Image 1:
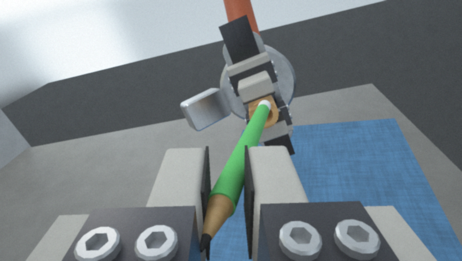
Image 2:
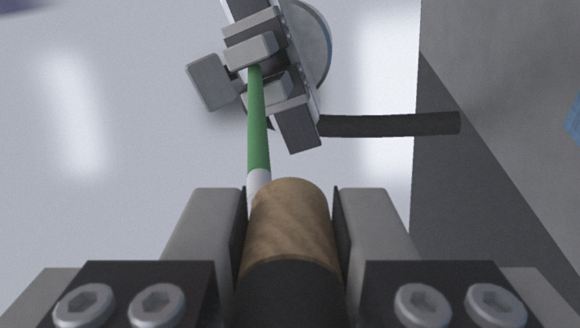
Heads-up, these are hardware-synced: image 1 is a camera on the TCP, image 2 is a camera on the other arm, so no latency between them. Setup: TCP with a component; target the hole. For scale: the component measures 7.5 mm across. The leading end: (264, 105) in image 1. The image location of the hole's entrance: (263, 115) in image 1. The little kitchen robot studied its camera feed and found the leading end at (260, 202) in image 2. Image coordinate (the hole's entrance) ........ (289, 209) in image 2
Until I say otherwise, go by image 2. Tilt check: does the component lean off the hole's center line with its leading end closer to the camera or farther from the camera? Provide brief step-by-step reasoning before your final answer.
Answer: Leading end at (260, 202)
50 mm back along its center line: (256, 117)
If it were straight, that would be at (270, 134)
The difference has a component of 16.6 px closer to the camera
At about 2.29 px/mm, that's 16.6 / 2.29 = 7.2 mm
Its back end leans asin(7.2 / 50) = 8° that way, so its leading end points farther from the camera
Answer: Farther

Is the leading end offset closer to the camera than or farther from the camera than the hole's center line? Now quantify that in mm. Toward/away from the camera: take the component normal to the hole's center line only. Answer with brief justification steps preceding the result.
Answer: Image 2: leading end at (260, 202), hole at (289, 209)
Image 1: leading end at (264, 105), hole at (263, 115)
Let g be the gap along the axis, d the offset away from image 2's camera, and s the offset to the right in image 2
s ≈ -7.9 mm
In image 2 it looks 1.8 mm out along the axis: 0.58 g - 0.81 d - 0.07 s = 1.8
In image 1 it looks 2.0 mm across the axis (right is positive): 0.98 d + 0.2 s = 2.0
Solving: g = 7.3 mm, d = 3.7 mm
Answer: 3.7 mm farther

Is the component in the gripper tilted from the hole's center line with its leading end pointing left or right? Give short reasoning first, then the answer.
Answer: Leading end at (260, 202)
50 mm back along its center line: (256, 117)
If it were straight, that would be at (270, 134)
The difference has a component of 14.2 px left
At about 2.45 px/mm, that's 14.2 / 2.45 = 5.8 mm
Its back end leans asin(5.8 / 50) = 7° that way, so its leading end points right
Answer: Right

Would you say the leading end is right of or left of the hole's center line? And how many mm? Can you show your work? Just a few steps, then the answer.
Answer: Leading end at (260, 202), hole at (289, 209)
Gap along the axis ≈ 7.3 mm
Pushed straight in, it lands at (258, 218)
Its miss has a component of 31.1 px left
Scale that way ≈ 3.93 px/mm
Offset = 31.1 / 3.93 = 7.9 mm
Answer: 7.9 mm left

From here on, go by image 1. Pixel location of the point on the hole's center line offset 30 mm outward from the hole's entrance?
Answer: (267, 132)

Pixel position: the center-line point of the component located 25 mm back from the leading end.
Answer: (260, 116)

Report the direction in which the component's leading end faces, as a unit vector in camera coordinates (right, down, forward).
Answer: [0.23, -0.33, 0.92]

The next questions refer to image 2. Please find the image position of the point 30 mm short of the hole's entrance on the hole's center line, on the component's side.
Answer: (289, 156)

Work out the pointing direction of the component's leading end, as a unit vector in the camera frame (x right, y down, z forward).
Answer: [0.10, 0.59, -0.80]

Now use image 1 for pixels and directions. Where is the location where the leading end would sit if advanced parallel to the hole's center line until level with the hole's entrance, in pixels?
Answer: (264, 102)

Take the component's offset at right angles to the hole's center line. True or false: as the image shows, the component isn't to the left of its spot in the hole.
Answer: True
